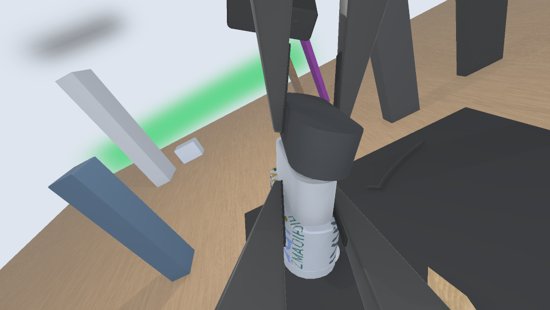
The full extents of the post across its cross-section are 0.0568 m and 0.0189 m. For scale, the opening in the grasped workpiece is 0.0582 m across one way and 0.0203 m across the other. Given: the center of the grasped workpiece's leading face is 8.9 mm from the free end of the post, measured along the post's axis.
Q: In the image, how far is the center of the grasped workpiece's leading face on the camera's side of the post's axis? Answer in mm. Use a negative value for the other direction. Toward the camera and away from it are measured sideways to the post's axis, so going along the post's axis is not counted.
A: 8.4

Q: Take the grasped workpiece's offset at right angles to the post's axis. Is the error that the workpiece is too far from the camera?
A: No

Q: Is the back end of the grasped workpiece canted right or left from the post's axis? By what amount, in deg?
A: Right, 8°

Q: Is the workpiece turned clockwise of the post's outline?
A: Yes.

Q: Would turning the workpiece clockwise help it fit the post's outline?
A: No.

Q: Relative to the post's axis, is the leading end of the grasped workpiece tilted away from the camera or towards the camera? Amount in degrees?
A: 0°

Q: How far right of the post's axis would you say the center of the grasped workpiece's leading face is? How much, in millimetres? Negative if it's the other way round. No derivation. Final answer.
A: 2.1

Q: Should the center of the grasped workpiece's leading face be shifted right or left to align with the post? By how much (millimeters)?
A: Left, 2.1 mm

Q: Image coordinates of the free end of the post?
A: [301, 153]

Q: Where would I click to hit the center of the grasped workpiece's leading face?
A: [306, 143]

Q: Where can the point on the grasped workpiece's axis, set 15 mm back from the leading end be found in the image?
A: [313, 111]

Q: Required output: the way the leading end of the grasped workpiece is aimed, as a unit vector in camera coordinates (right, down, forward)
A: [-0.13, 0.89, 0.44]

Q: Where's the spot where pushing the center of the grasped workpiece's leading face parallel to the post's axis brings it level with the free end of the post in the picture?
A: [305, 161]

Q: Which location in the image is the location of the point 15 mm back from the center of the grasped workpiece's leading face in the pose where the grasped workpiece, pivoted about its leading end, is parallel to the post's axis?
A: [308, 110]

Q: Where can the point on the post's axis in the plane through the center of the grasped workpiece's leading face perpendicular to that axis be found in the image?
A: [302, 137]
